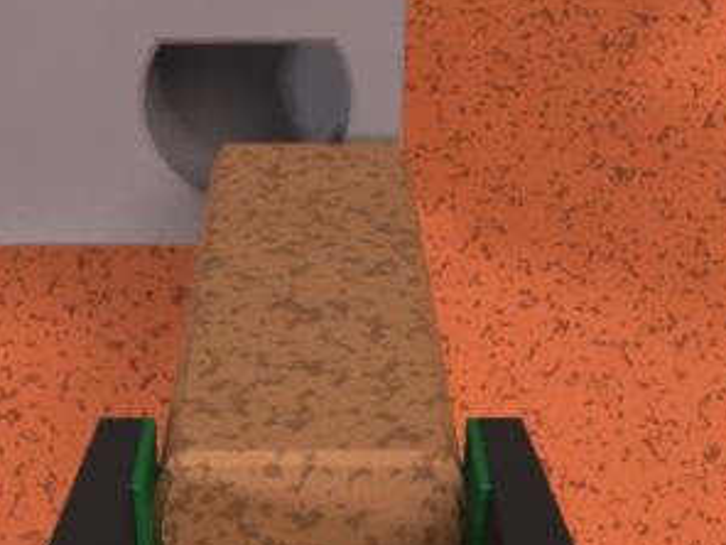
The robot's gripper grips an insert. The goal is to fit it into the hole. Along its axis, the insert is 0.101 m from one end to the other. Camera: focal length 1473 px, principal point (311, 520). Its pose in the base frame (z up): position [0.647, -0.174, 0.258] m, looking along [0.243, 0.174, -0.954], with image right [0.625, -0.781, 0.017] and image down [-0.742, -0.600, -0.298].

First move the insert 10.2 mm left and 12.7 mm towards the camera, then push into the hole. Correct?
Yes. It's already straight, so go ahead.
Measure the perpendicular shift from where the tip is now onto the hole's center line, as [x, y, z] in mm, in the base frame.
[0.1, 13.2, 9.4]
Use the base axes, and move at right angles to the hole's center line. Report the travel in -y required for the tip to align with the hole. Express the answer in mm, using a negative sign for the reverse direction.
-13.2
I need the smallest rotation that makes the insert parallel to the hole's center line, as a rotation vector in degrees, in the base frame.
[0, 1, 1]
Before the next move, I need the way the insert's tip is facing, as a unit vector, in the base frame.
[0.60, 0.46, -0.65]
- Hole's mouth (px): (247, 106)
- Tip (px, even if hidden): (310, 199)
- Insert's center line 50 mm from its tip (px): (310, 328)
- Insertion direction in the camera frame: [-0.02, -0.51, 0.86]
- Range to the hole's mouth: 24.7 cm
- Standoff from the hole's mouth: 8.2 mm
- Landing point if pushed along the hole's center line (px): (310, 183)
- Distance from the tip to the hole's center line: 16.2 mm
